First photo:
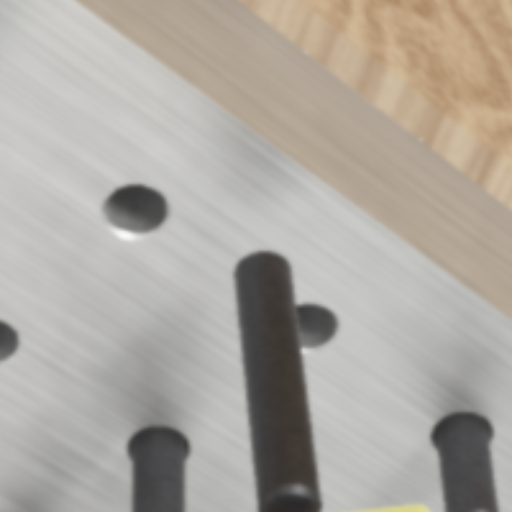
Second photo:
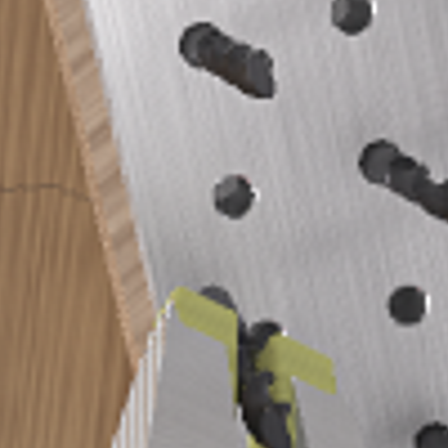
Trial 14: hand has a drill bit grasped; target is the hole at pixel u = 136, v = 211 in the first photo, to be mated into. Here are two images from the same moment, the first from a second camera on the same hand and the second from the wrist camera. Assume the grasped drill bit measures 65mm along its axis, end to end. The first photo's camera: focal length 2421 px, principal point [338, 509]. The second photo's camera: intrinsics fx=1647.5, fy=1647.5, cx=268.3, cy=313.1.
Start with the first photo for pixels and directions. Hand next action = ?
Tilt the drill bit's rear end 2.6° left, pivoting on its leading end. Move the drill bit 10.9 mm left and 1.0 mm toward the camera. Then guide it straight in.

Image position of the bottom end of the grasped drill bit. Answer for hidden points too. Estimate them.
[262, 269]

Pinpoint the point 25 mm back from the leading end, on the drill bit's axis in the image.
[286, 474]

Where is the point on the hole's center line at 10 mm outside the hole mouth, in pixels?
[135, 286]

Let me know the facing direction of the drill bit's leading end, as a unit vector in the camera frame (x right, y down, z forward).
[-0.10, -0.72, 0.69]

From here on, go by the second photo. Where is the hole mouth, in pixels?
[265, 340]

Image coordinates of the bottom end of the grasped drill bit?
[212, 303]

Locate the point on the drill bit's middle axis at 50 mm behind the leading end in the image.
[258, 395]

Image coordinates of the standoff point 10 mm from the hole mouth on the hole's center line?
[277, 358]

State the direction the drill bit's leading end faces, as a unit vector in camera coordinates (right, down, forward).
[-0.13, -0.20, 0.97]

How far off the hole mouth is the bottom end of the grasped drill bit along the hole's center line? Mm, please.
6.8 mm

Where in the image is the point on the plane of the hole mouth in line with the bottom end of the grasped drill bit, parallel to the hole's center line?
[206, 292]

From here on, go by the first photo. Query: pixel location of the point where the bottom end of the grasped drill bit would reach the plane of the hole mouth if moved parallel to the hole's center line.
[259, 219]
